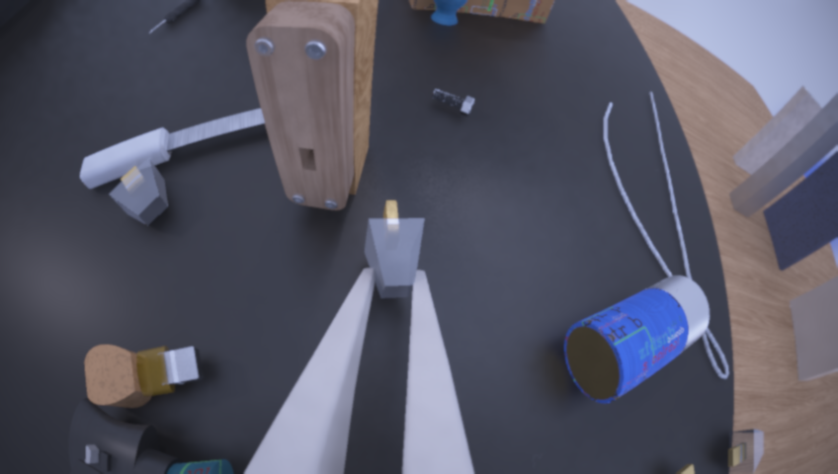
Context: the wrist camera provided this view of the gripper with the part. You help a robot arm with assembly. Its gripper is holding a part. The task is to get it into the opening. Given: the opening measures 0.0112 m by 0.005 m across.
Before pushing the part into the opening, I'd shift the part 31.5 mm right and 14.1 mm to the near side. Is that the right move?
No. That move goes the wrong way. Swing the part's tail end 13.2° left, pivoting on its leading end. Twist it 3.1° counterclockwise, as seen from its tail end. Move the part 31.5 mm left and 14.1 mm to the near side. Then push it straight in.
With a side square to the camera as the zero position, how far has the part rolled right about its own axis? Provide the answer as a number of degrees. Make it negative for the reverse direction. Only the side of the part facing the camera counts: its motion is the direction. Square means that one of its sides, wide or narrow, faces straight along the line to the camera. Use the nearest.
9.4
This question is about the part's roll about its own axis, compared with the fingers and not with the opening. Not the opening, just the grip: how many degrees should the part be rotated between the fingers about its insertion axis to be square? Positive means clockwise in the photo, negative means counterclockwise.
-10.3°
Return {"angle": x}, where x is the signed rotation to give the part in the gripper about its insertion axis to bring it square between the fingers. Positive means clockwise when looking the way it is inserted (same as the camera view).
{"angle": -10.3}
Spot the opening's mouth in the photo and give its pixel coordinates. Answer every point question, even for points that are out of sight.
[307, 159]
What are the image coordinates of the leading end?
[389, 207]
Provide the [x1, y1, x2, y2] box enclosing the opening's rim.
[298, 147, 316, 171]
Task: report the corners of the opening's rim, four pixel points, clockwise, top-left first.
[298, 147], [313, 149], [316, 171], [302, 169]
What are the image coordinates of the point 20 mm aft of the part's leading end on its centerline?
[393, 258]
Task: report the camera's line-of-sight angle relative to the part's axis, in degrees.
59.1
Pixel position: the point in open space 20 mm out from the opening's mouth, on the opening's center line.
[288, 211]
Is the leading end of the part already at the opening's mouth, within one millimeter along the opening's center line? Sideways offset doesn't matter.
Yes
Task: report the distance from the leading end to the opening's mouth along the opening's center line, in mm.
0.7
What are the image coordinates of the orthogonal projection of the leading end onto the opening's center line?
[307, 161]
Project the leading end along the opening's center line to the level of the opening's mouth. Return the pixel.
[389, 205]
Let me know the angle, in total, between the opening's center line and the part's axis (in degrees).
13.3
